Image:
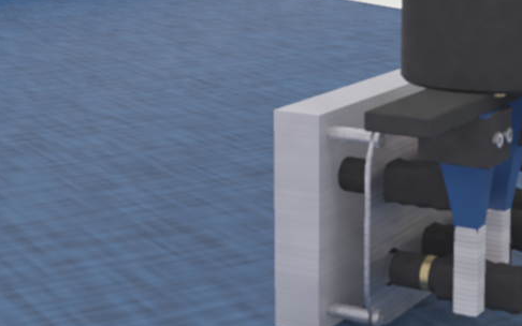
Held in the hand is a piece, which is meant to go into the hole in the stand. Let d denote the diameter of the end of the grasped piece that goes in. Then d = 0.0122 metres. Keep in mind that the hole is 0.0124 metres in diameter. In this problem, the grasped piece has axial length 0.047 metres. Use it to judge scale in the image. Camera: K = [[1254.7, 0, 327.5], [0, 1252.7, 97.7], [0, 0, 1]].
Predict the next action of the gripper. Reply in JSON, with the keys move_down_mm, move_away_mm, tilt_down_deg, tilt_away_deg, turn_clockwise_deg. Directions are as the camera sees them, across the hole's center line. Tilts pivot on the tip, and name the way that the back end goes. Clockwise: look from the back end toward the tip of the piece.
{"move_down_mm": 0.0, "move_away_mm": 0.0, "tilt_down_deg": 0, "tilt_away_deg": 0, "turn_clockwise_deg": 0}
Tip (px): [396, 267]
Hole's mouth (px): [391, 266]
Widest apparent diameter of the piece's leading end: 34 px
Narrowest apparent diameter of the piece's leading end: 14 px
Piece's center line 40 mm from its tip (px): [505, 287]
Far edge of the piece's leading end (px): [403, 268]
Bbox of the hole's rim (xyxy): [383, 249, 399, 284]
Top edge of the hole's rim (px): [394, 249]
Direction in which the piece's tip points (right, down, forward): [-0.87, -0.10, 0.48]
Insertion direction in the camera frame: [-0.87, -0.09, 0.48]
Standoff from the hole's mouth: 1.8 mm
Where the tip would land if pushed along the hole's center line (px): [391, 266]
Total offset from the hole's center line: 0.0 mm
